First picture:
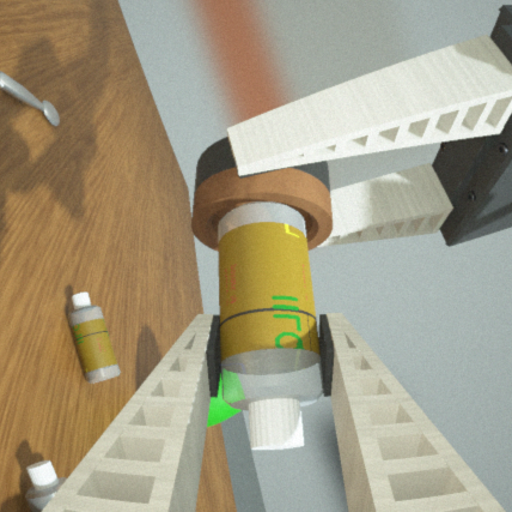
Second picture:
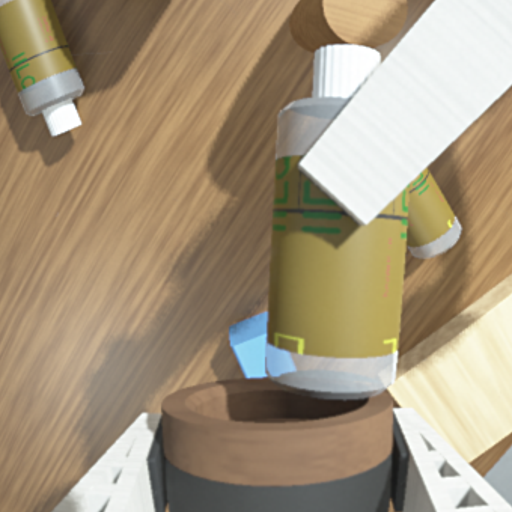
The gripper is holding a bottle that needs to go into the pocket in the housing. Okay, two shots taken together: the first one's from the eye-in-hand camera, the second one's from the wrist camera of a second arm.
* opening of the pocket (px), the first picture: (262, 230)
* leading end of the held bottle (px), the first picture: (261, 222)
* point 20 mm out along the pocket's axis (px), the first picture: (262, 284)
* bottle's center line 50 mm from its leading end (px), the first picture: (272, 377)
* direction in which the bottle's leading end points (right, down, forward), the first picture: [-0.07, -0.84, 0.53]
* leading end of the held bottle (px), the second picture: (329, 383)
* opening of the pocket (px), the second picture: (276, 398)
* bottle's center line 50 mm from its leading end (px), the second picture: (343, 144)
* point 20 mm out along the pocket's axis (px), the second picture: (275, 304)
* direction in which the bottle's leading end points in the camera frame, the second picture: [-0.05, 0.99, 0.12]
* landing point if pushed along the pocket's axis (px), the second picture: (329, 396)
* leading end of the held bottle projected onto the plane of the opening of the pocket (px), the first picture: (261, 214)
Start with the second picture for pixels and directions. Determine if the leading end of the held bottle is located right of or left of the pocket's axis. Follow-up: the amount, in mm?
right, 11 mm
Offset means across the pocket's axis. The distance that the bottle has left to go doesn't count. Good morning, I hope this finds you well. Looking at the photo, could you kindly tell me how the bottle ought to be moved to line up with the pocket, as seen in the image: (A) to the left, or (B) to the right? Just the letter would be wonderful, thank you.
A
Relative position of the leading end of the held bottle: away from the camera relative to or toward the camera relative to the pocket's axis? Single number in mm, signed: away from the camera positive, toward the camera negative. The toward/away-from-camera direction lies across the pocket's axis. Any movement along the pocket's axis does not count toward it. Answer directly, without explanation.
+1
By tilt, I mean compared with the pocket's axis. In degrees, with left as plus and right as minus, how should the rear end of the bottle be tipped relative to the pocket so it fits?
+4°
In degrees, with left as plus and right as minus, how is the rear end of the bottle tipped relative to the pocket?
-4°
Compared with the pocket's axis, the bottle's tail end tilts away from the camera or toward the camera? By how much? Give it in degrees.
toward, 3°
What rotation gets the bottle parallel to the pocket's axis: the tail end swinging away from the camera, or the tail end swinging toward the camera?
away
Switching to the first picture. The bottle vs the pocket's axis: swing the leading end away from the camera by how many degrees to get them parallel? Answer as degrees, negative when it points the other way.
-4
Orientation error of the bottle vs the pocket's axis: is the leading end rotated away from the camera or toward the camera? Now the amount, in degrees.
away, 4°
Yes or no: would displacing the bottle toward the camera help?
No
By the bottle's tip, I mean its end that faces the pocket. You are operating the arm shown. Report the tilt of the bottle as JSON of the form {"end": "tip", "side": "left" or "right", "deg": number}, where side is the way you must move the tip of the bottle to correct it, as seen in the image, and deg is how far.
{"end": "tip", "side": "right", "deg": 3}
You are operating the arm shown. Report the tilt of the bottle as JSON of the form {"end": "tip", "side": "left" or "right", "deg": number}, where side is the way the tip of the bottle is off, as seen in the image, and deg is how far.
{"end": "tip", "side": "left", "deg": 3}
